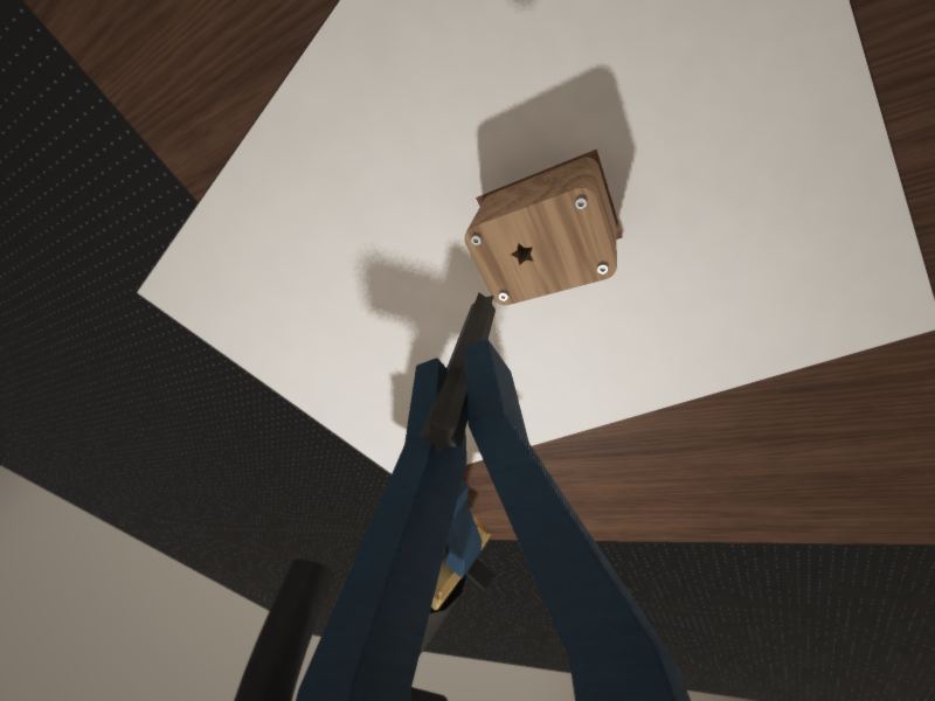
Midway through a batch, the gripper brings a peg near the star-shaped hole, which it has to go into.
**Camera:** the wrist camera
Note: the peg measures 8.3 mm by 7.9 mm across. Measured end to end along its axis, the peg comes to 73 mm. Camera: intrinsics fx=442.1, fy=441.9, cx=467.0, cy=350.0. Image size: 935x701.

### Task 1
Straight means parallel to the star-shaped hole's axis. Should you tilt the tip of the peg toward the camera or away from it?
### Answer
toward
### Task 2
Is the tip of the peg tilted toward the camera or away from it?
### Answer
away
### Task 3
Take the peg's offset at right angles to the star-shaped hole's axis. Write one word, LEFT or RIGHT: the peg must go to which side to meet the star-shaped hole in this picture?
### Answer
RIGHT
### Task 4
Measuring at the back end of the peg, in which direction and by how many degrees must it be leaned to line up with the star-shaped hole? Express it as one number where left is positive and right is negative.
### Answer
+1.8°
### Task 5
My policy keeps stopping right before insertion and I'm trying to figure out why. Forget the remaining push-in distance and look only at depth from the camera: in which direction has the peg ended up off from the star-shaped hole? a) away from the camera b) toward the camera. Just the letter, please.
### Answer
b
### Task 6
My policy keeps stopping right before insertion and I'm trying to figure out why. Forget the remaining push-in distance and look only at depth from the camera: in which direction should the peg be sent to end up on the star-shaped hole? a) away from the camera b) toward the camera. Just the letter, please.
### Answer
a
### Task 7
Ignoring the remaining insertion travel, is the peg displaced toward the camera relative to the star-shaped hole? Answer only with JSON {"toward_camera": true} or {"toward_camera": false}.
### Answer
{"toward_camera": true}
